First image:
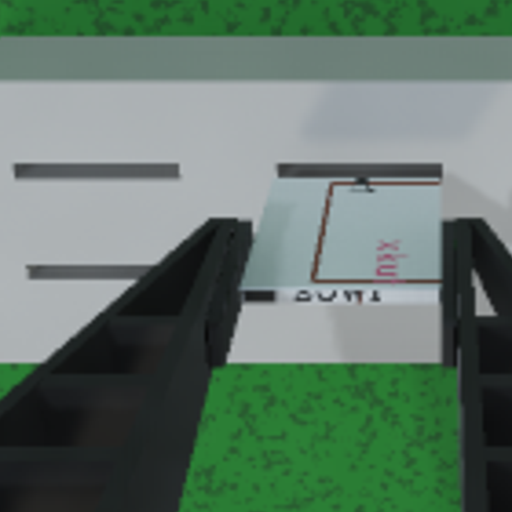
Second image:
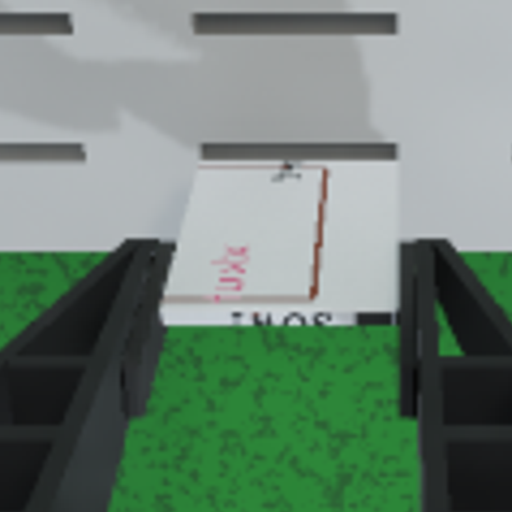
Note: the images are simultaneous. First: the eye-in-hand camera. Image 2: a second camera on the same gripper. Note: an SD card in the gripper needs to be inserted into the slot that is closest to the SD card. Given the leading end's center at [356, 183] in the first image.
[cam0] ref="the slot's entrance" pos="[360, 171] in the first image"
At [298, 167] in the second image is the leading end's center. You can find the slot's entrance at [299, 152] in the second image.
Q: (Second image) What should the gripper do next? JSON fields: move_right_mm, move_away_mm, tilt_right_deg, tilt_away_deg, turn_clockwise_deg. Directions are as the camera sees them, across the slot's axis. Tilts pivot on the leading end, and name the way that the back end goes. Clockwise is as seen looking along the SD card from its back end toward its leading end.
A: {"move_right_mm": -0.2, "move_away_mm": 0.1, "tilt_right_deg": 0, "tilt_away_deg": 0, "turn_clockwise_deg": 0}
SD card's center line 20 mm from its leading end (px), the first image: [347, 249]
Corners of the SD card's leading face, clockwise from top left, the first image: [273, 176], [439, 176], [439, 189], [274, 189]
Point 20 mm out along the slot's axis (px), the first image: [350, 234]
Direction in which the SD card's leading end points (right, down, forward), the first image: [0.00, -0.34, 0.94]
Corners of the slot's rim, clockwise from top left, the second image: [199, 142], [397, 142], [397, 161], [200, 161]
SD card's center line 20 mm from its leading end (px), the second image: [287, 255]
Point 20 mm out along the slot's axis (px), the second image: [287, 236]
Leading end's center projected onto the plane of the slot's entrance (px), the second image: [300, 151]
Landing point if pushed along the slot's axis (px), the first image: [358, 171]
